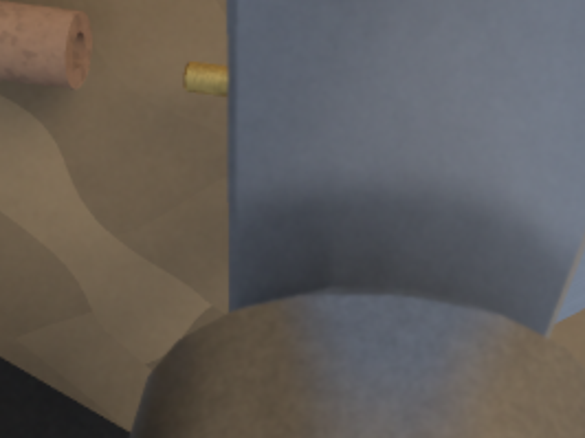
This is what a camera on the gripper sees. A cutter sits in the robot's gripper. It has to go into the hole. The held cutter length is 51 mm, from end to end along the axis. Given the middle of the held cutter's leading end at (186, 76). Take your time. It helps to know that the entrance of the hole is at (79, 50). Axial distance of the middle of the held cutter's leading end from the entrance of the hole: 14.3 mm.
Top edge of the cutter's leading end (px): (187, 60)
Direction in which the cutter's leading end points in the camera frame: [-0.99, -0.12, -0.06]
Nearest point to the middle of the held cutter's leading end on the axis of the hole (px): (193, 64)
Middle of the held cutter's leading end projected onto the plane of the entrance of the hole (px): (67, 61)
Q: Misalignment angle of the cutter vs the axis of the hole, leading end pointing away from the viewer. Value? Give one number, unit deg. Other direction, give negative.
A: 0
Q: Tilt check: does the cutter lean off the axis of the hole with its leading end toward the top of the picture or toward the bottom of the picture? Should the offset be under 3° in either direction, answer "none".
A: none
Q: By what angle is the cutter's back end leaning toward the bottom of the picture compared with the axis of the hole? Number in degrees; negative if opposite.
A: 0
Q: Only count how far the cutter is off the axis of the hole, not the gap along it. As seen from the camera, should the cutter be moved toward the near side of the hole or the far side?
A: far
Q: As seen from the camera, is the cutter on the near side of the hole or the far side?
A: near
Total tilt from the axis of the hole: 0°
